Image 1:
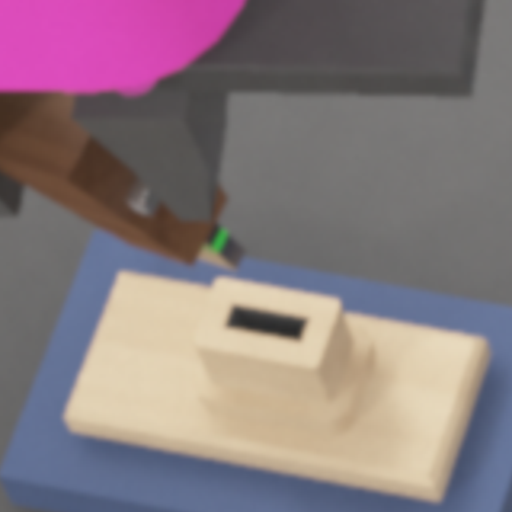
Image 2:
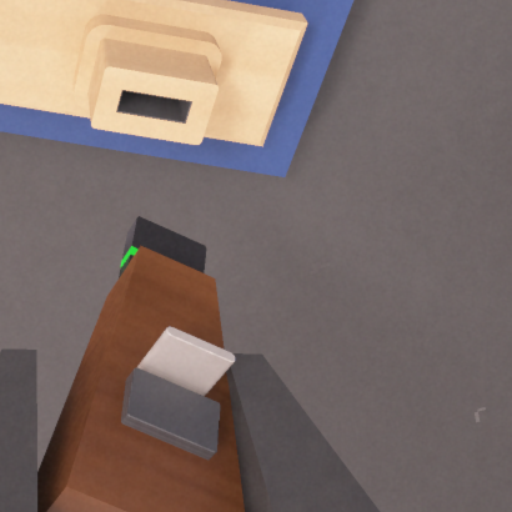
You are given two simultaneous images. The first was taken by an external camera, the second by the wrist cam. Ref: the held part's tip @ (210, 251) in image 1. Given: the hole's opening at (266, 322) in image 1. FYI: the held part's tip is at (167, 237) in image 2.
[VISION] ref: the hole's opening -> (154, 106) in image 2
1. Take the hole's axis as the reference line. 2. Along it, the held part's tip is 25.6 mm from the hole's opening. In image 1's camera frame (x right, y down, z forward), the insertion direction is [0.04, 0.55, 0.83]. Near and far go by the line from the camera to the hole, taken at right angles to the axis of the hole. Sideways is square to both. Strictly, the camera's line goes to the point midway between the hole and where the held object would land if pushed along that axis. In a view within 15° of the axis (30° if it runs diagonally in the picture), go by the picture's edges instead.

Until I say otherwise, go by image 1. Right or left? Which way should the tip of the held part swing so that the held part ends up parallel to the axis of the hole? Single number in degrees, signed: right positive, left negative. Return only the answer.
-13.4
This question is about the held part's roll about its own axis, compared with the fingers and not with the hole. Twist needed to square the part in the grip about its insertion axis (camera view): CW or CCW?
CCW
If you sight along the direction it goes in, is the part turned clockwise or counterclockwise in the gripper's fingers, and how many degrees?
Clockwise, 20.7 degrees
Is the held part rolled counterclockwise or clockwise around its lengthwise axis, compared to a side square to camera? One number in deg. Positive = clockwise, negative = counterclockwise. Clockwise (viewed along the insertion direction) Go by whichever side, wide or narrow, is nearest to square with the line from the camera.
-19.8
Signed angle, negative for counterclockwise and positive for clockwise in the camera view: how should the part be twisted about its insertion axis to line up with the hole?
-11.7°
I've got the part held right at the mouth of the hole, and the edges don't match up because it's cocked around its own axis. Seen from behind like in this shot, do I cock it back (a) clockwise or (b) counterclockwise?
b
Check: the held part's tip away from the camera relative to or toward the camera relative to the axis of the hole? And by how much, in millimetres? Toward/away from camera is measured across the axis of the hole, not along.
toward, 4 mm
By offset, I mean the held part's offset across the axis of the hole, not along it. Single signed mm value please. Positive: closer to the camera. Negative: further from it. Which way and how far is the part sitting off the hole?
4
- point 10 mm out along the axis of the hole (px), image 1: (250, 282)
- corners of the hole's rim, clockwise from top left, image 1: (233, 304), (308, 318), (300, 341), (224, 326)
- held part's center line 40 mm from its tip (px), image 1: (58, 111)
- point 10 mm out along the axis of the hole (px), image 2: (162, 141)
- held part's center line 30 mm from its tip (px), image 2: (137, 435)
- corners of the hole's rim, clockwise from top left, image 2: (122, 90), (191, 102), (184, 122), (117, 111)
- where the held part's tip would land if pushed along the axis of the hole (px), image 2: (145, 136)
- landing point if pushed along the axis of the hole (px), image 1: (253, 355)
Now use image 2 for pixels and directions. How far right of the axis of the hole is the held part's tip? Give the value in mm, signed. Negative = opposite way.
-2
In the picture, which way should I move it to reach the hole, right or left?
right
